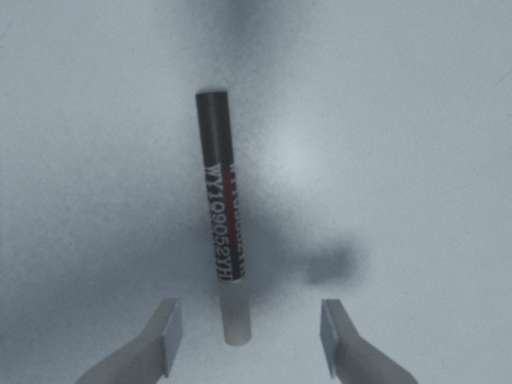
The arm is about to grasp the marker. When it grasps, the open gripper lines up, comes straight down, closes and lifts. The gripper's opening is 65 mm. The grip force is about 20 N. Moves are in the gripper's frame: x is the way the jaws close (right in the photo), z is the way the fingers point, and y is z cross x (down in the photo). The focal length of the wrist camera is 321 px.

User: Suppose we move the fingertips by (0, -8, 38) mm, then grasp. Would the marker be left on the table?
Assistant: No

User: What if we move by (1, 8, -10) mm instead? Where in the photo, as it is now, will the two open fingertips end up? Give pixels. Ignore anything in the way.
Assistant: (179, 345) and (326, 346)

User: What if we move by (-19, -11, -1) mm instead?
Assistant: (138, 296) and (279, 297)

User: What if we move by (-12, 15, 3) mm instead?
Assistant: (160, 339) and (293, 340)
